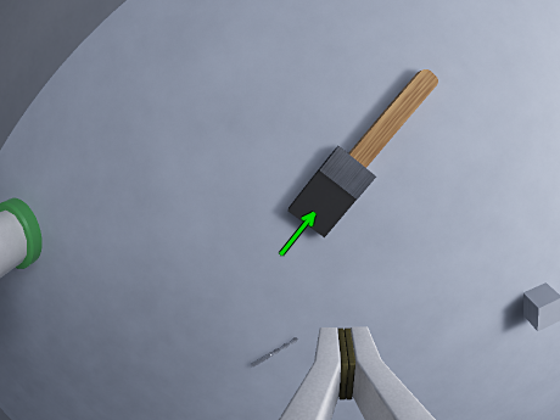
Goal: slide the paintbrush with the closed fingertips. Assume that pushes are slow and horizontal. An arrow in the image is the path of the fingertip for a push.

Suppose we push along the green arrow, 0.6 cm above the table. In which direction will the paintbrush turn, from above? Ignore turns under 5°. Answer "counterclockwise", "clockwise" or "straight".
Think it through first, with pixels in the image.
The push goes from (281, 253) to (313, 214).
In the image, it goes mostly up.
The center of mass is at (357, 160).
The push's line passes through the center of mass.
Pushing up, through the center of mass, slides it with almost no turn.
Answer: straight
